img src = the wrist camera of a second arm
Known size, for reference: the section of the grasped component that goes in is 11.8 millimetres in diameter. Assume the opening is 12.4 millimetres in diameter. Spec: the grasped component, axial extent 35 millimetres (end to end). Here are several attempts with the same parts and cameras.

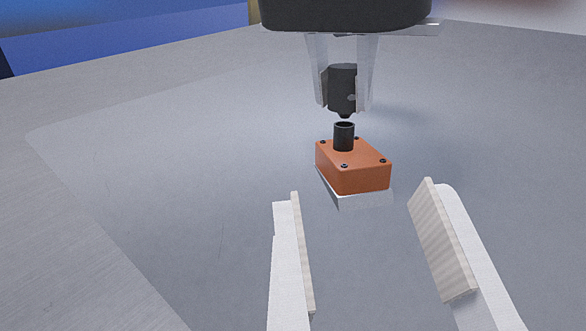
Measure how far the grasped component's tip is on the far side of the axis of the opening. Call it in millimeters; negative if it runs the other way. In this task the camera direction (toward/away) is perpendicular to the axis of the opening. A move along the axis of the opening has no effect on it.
0.0

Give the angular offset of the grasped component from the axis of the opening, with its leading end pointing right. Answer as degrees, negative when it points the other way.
0

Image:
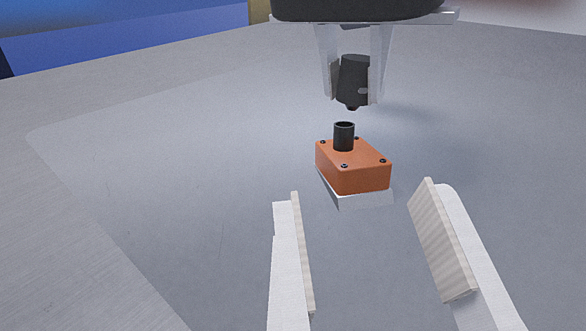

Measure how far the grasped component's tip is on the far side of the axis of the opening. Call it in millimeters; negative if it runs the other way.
2.6

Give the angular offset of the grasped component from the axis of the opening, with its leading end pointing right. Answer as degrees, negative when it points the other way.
-6

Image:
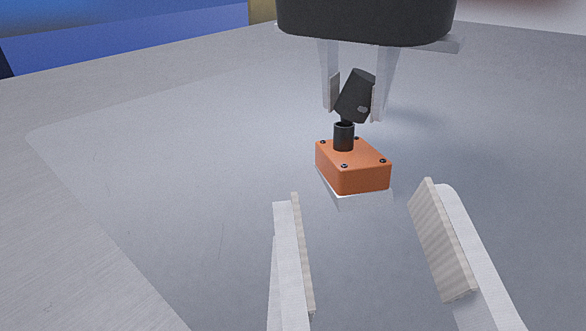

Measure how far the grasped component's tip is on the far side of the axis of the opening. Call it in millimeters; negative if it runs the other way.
0.0

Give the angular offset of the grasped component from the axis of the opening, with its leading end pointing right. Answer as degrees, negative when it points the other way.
-24
